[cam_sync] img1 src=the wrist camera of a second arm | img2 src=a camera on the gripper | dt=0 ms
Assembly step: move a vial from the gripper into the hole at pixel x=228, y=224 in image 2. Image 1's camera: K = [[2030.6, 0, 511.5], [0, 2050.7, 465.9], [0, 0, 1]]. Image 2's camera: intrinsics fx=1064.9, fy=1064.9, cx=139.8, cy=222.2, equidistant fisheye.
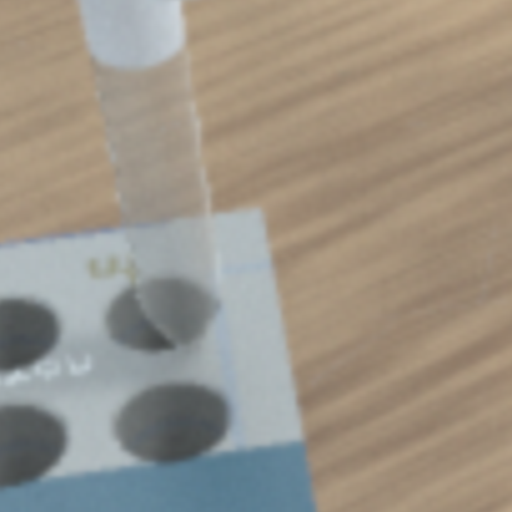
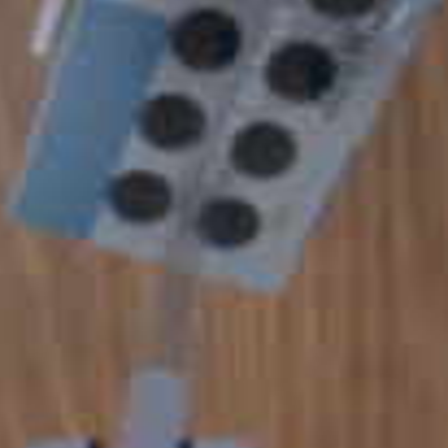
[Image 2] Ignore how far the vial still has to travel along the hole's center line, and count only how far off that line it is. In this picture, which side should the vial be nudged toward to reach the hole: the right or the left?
It should be nudged toward the right.
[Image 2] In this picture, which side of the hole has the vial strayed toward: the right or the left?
It has strayed toward the left.
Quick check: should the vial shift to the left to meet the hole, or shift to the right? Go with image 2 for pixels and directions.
It should shift to the right.
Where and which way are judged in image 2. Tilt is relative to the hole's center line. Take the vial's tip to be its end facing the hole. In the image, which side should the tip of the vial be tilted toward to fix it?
Left
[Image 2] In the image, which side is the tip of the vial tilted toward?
Right
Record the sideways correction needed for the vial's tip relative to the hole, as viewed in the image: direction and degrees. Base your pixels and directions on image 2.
Left, 5°
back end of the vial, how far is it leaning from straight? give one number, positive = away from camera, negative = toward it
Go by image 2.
-2°
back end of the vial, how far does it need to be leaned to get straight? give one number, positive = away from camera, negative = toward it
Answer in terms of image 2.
+2°
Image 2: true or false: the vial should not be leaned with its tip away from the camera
true
